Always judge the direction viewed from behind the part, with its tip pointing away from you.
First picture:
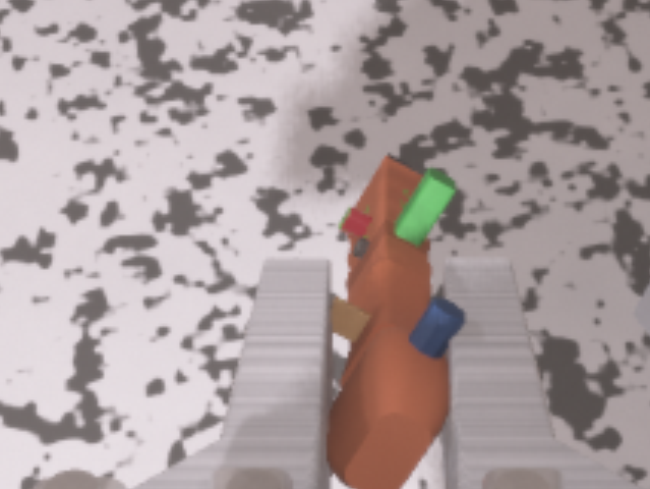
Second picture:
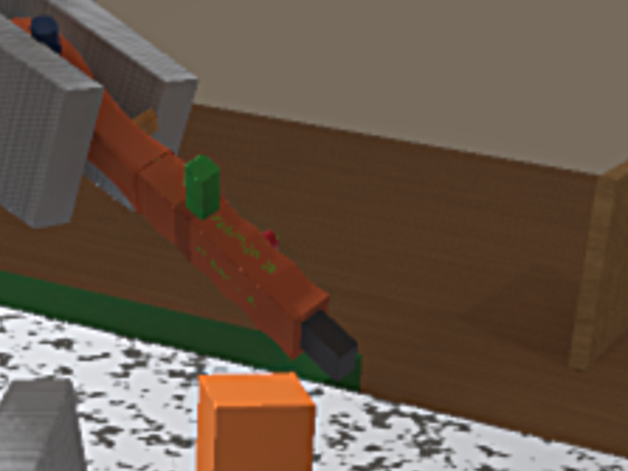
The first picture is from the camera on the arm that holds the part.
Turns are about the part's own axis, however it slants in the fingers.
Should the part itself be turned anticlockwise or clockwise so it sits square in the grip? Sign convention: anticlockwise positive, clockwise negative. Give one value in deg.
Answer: +30
